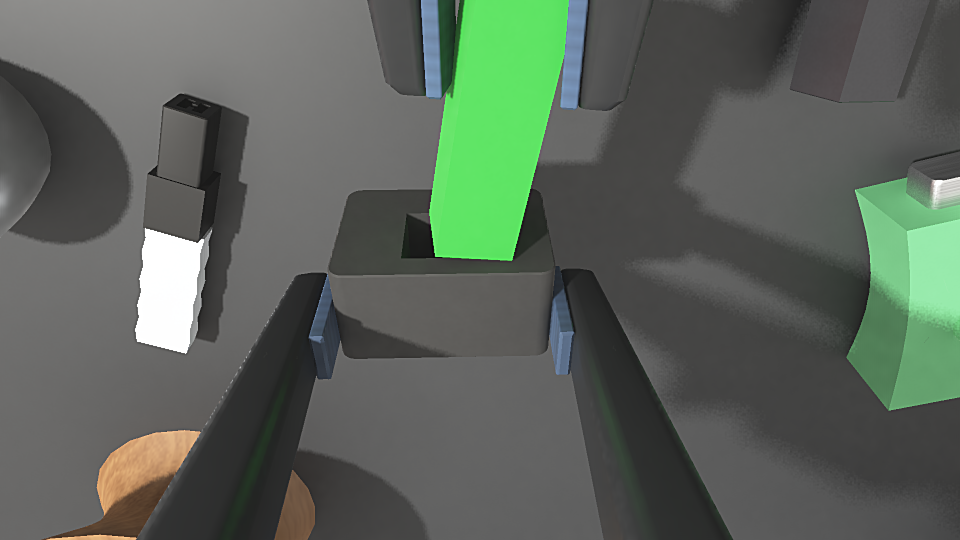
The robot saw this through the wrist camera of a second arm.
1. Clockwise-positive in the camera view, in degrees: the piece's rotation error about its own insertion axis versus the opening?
-6.7°

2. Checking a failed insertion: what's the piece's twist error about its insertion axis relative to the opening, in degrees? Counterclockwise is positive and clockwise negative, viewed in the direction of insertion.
6.7°

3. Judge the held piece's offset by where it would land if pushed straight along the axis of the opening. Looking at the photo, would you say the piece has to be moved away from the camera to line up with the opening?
Yes

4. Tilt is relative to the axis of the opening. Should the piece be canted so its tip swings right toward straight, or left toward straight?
Right

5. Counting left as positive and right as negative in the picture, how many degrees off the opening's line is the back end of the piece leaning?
-9.8°

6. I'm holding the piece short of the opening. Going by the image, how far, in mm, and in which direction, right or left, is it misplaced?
4.5 mm, right

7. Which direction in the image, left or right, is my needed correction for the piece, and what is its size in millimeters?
Left, 4.5 mm

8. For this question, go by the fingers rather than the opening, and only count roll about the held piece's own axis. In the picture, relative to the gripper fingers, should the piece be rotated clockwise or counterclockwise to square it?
It should be rotated clockwise.

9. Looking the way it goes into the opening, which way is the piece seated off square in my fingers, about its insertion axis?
Counterclockwise

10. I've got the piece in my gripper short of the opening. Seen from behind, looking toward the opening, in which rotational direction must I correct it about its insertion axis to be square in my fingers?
Clockwise
